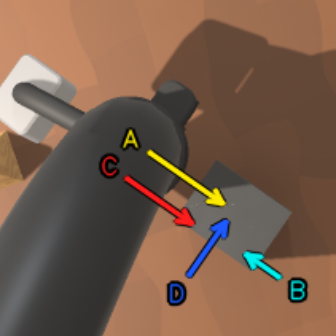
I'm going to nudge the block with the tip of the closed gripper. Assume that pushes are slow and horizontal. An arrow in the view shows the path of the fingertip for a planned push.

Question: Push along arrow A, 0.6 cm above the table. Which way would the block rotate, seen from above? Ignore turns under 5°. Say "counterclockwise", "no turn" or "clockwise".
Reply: no turn
